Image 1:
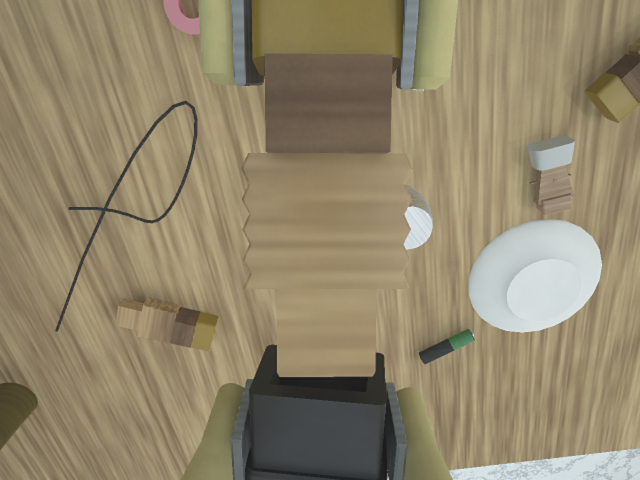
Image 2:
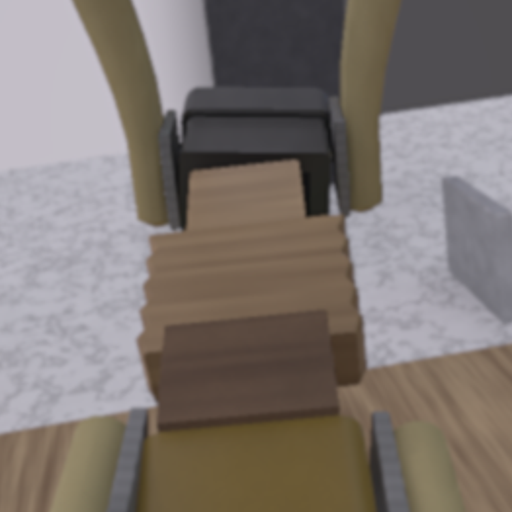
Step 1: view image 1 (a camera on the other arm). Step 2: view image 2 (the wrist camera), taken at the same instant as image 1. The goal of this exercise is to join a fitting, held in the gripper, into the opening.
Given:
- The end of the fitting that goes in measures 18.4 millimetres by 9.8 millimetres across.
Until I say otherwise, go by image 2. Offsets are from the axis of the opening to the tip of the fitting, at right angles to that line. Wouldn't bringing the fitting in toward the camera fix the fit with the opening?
No
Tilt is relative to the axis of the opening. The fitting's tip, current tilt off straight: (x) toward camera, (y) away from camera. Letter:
x
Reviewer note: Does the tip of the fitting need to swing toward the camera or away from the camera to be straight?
The tip needs to swing 11° away from the camera.
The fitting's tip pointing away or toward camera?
toward
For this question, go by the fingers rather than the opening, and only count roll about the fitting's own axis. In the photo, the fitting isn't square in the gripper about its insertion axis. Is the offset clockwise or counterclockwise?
Counterclockwise
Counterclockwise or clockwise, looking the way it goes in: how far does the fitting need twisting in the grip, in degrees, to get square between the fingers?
clockwise, 7 degrees
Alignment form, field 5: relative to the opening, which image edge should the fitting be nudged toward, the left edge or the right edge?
Right edge
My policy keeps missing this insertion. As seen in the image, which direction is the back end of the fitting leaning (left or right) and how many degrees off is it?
Right, 2 degrees
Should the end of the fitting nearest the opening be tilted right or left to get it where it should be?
right
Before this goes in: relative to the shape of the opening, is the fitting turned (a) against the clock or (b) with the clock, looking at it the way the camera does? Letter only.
a
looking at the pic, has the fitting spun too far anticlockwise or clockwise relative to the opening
anticlockwise
